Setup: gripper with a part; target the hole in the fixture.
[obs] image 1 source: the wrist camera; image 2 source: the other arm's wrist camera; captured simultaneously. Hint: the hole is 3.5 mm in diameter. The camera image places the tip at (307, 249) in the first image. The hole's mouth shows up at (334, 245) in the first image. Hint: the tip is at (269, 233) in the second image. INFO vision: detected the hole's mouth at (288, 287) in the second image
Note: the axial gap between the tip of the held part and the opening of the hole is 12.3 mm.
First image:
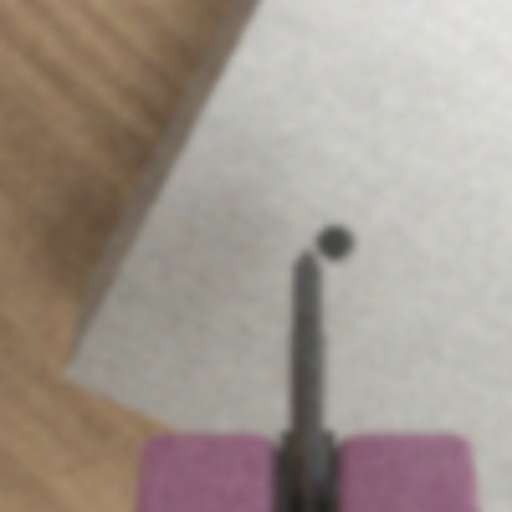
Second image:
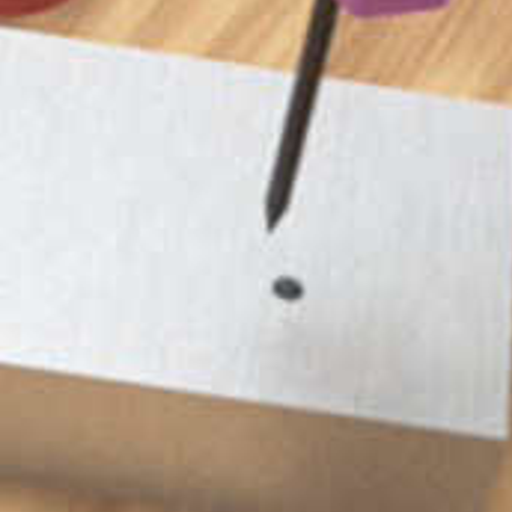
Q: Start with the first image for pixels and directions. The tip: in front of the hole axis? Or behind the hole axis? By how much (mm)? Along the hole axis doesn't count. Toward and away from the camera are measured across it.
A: 4.9 mm in front
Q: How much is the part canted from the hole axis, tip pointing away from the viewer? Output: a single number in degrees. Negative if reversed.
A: -3
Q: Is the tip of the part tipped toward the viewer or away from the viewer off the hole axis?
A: toward
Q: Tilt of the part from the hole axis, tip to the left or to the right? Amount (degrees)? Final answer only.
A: 0°
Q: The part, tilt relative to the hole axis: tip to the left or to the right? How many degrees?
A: 0°
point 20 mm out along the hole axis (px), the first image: (334, 336)
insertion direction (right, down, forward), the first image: [0.01, -0.42, 0.91]
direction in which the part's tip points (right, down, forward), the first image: [0.00, -0.48, 0.88]
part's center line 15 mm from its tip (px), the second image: (296, 126)
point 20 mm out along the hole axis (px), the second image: (313, 155)
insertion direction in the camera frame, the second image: [-0.10, 0.64, 0.76]
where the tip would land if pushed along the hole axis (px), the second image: (254, 312)
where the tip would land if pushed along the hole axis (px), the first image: (308, 197)
